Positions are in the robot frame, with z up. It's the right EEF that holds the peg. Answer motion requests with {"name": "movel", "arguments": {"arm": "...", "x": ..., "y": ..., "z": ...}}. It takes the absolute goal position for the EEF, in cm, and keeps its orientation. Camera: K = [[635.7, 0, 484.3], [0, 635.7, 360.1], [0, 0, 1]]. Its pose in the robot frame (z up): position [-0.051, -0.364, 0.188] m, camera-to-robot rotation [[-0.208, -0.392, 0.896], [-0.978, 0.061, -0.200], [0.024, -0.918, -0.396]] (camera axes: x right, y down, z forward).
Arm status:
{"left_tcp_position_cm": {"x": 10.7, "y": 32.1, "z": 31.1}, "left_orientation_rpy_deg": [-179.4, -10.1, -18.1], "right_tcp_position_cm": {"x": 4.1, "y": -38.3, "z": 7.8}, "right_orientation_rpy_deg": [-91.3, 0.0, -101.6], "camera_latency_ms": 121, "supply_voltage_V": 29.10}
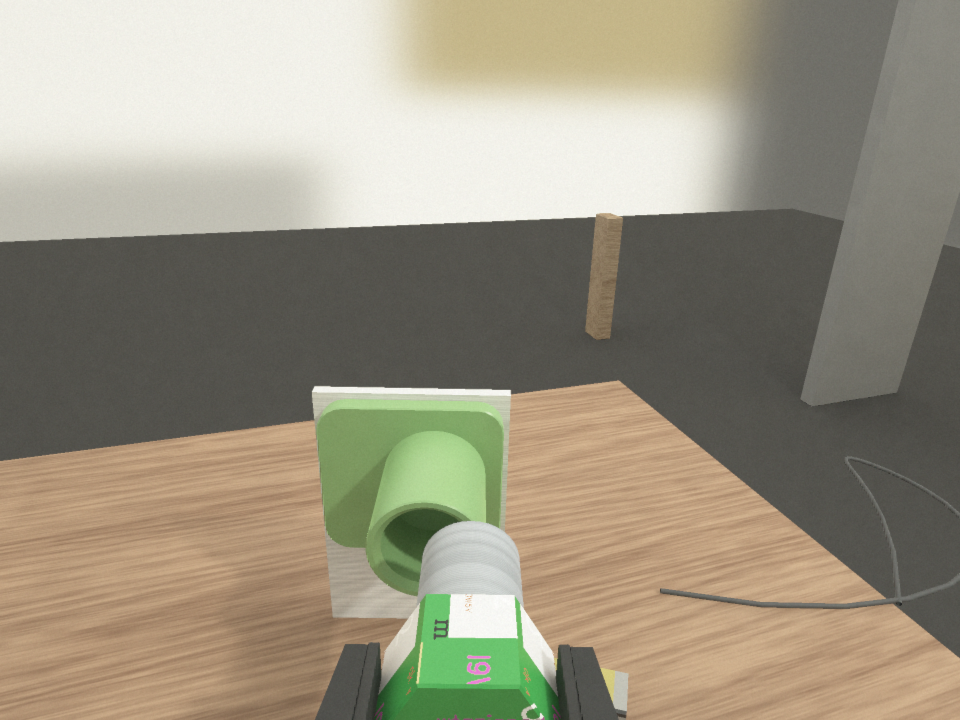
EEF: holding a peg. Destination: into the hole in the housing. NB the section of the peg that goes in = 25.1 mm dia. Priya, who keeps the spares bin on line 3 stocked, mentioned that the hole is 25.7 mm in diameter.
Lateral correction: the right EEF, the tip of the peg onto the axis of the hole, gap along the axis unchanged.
{"name": "movel", "arguments": {"arm": "right", "x": 4.4, "y": -37.1, "z": 7.2}}
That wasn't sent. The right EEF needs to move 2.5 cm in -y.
{"name": "movel", "arguments": {"arm": "right", "x": 4.1, "y": -40.8, "z": 7.8}}
